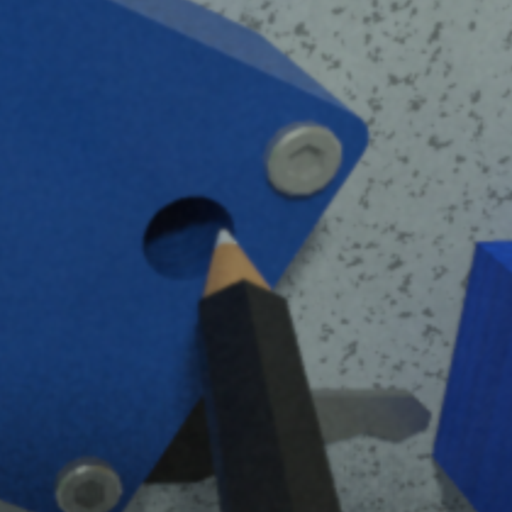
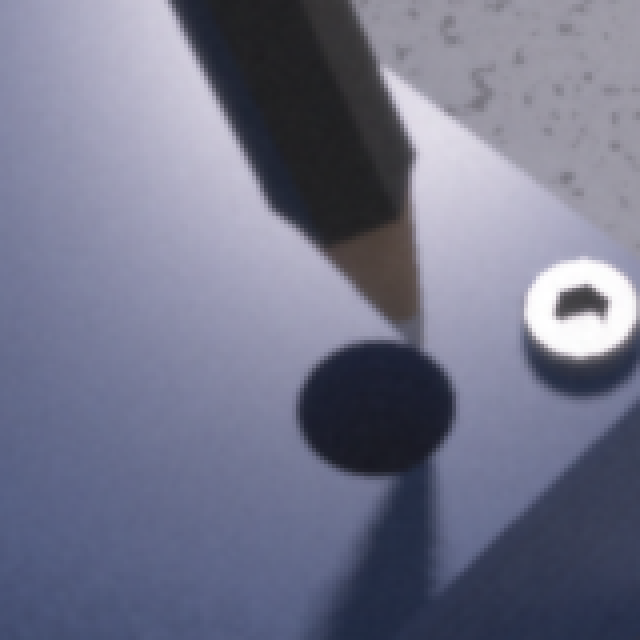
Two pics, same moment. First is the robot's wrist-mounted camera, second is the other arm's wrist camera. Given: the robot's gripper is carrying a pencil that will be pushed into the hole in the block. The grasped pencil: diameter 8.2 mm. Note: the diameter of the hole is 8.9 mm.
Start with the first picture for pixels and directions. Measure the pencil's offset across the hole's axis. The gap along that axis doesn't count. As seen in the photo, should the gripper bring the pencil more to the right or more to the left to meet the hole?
It should bring it more to the left.
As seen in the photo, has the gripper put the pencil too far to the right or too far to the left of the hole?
It has put it too far to the right.
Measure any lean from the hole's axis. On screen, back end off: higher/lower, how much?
Lower, 4°
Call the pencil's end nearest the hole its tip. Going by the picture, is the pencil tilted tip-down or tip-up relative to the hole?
tip-up
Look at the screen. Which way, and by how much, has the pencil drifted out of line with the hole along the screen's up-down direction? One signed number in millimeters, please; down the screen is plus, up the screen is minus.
-2.3 mm
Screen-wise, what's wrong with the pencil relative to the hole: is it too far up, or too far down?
It's too far up on the screen.
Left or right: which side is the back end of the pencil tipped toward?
Left
